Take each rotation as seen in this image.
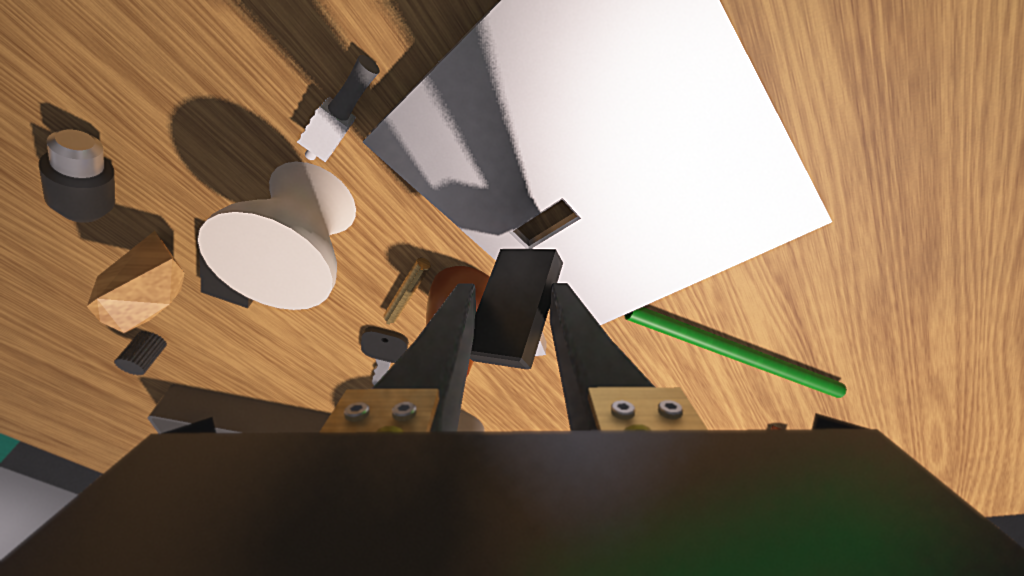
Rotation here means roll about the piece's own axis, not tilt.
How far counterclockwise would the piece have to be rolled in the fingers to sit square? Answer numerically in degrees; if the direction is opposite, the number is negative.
-24
